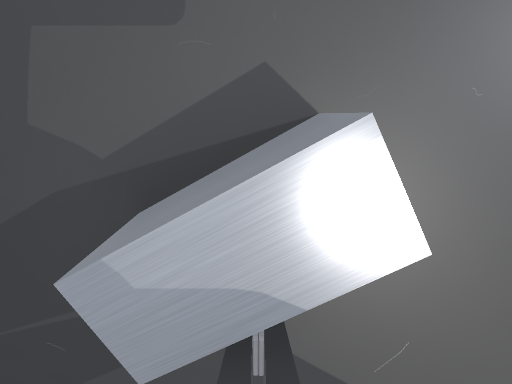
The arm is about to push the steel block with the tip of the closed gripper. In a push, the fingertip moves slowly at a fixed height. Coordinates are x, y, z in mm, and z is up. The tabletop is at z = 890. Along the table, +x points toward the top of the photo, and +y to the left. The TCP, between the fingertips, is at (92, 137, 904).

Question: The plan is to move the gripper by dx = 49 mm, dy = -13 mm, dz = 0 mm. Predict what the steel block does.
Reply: It slides, and turns counterclockwise by about 15° (seen from above).
